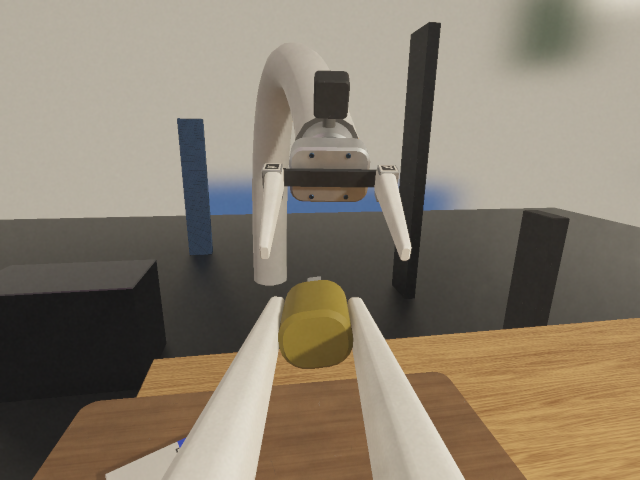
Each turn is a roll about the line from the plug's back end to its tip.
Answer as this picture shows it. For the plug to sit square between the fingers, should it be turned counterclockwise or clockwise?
clockwise

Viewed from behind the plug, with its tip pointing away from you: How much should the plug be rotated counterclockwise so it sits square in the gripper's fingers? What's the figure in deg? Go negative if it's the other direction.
-9

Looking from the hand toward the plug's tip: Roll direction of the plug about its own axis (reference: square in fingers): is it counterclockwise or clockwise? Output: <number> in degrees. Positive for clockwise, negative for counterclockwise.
-9

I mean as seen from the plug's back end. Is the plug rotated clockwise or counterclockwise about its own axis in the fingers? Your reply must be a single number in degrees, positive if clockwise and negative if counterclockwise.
-9
